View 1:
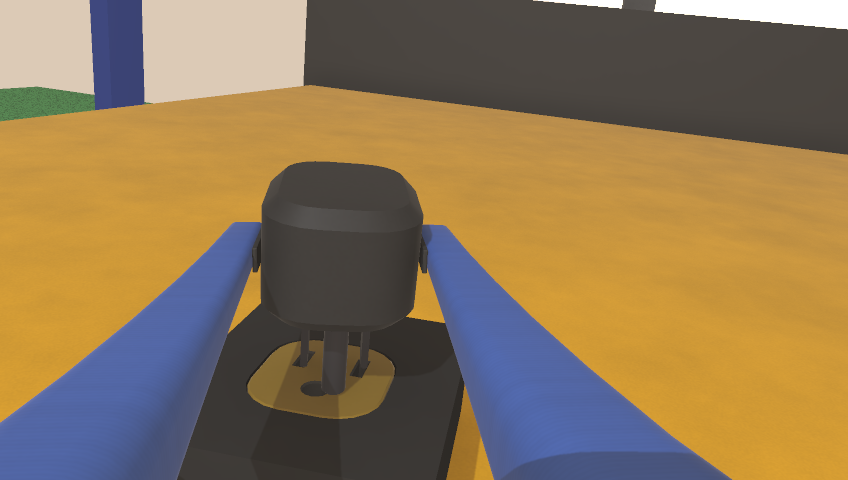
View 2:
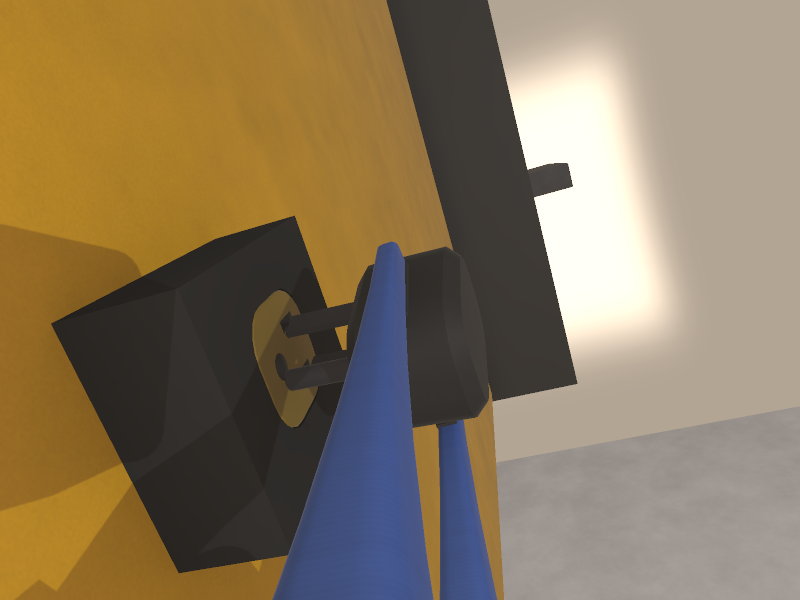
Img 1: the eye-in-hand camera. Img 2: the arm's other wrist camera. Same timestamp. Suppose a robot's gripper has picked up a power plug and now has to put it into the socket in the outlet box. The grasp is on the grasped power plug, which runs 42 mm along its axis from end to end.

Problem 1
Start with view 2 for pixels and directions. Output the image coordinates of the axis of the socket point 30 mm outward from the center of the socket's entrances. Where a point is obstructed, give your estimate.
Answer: (416, 324)

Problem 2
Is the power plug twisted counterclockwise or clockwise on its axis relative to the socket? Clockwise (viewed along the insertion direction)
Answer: Counterclockwise

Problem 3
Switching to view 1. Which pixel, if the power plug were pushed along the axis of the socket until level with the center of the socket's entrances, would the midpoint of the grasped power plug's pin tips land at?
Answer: (333, 376)

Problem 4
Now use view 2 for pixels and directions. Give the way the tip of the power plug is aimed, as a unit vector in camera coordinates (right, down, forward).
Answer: [-0.95, 0.21, 0.24]

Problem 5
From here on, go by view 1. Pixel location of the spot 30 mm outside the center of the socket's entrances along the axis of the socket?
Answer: (332, 239)

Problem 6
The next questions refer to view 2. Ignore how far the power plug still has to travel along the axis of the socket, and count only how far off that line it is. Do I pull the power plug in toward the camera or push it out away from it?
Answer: Pull it in toward the camera, 0.7 mm.

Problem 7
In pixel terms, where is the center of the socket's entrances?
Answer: (289, 355)

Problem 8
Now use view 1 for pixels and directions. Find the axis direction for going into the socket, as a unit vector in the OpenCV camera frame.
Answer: [-0.10, 0.95, 0.30]

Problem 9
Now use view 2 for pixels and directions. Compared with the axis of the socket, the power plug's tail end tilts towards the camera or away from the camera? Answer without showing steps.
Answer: Towards

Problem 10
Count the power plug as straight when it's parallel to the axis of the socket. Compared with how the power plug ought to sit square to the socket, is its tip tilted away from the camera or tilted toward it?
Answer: Away from the camera

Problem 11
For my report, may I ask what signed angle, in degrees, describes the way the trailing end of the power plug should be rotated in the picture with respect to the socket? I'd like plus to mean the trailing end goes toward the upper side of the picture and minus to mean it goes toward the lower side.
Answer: +2°

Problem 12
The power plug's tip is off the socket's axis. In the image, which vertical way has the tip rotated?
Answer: Up

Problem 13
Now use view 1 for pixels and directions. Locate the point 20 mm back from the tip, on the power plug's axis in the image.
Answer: (338, 287)

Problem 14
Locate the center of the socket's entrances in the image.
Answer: (324, 374)

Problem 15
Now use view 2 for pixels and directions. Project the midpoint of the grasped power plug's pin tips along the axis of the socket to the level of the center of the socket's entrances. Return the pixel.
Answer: (292, 363)

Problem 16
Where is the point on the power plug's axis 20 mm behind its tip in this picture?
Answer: (377, 345)

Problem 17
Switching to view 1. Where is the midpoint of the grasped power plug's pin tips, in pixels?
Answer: (333, 373)

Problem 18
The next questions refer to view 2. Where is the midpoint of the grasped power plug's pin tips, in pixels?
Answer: (295, 362)
